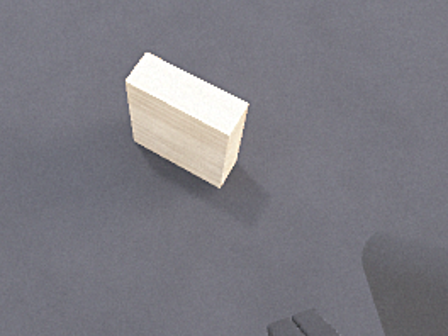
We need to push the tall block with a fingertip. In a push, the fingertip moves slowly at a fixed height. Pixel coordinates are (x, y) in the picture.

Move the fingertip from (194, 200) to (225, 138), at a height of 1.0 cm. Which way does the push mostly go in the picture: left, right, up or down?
up

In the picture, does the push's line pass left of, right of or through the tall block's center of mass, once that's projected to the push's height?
Right of it

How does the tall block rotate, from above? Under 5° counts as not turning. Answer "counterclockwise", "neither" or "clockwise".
counterclockwise
